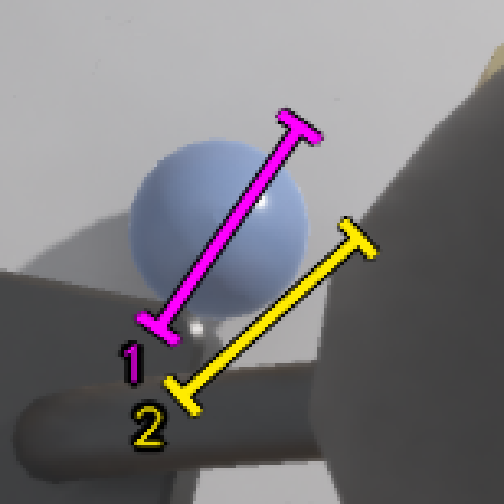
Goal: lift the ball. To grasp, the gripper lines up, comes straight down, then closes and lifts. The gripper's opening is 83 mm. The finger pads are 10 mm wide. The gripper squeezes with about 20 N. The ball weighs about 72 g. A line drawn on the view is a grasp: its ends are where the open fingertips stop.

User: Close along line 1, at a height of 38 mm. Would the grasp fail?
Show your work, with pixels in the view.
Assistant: Open fingertips: (158, 328) and (299, 127)
Way in: clear.
The fingers overlap it by 24 mm from their tips.
Width at the pads: 59 mm
Once gripped, the pads press on it about 10° from head-on.
Weight: about 72 g
Center of mass: (218, 230), 3 mm horizontally from the middle of where it's gripped
The pads can hold that.
Answer: No
